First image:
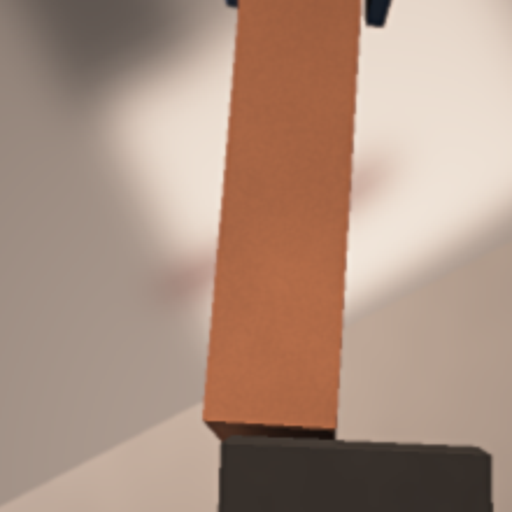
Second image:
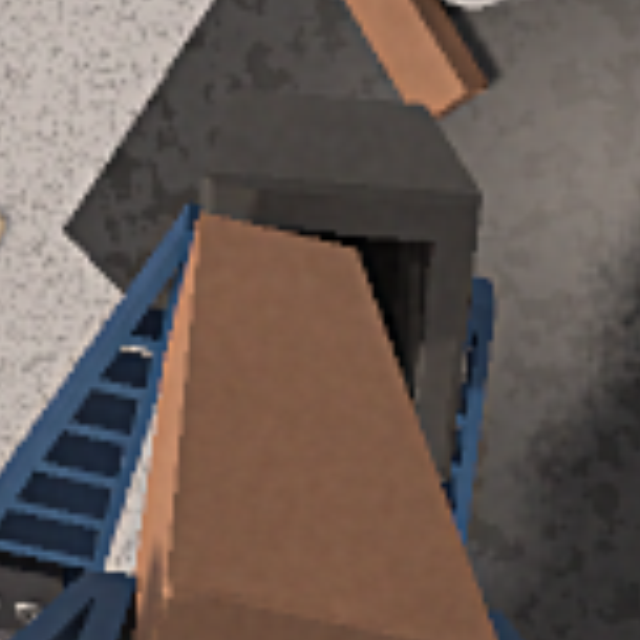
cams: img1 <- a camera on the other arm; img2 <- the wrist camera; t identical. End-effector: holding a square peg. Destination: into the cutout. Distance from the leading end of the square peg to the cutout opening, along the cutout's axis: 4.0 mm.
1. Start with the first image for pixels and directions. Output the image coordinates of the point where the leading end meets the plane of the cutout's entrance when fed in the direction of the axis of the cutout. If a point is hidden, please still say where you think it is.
(274, 464)

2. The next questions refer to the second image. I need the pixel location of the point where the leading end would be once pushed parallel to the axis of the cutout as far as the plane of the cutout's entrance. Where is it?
(260, 295)

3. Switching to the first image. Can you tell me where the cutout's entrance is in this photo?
(339, 465)

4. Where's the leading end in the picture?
(275, 440)

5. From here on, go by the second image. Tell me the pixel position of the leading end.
(259, 304)

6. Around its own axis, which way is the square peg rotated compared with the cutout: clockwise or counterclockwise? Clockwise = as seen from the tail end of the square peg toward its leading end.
Clockwise

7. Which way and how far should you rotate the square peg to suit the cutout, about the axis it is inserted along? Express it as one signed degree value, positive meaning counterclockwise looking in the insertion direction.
+9°

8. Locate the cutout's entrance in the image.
(339, 317)

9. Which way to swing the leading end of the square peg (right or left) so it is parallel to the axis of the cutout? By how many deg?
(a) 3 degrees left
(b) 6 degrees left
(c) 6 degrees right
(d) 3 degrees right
d

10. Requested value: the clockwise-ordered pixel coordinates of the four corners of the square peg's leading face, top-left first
(200, 211), (355, 247), (315, 394), (164, 360)

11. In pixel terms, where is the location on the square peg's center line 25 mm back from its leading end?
(263, 369)

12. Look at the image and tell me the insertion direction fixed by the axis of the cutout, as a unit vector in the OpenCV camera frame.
[0.02, -0.23, 0.97]

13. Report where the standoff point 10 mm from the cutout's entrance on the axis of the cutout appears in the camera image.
(341, 341)

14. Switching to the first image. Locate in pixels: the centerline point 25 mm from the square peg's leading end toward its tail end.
(285, 295)

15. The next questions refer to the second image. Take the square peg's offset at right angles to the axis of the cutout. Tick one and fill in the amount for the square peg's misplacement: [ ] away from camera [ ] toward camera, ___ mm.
Toward camera, 3 mm

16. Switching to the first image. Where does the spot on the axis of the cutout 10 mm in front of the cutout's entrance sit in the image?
(340, 405)
